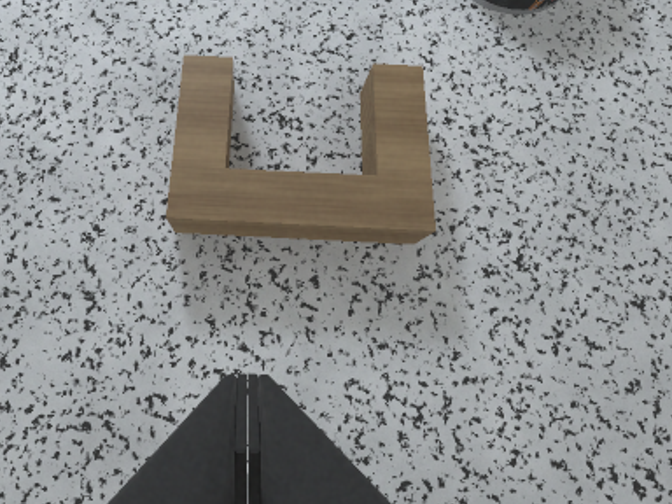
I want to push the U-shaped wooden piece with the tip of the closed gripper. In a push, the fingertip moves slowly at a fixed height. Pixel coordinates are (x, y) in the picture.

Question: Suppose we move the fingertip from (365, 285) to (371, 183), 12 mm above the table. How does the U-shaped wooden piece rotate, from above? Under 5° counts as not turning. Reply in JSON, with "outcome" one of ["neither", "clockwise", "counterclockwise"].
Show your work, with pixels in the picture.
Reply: In the picture, it goes mostly up.
The center of mass is at (298, 165).
The push's line passes right of the center of mass.
Pushing up, right of the center of mass, turns it counterclockwise.
Answer: {"outcome": "counterclockwise"}
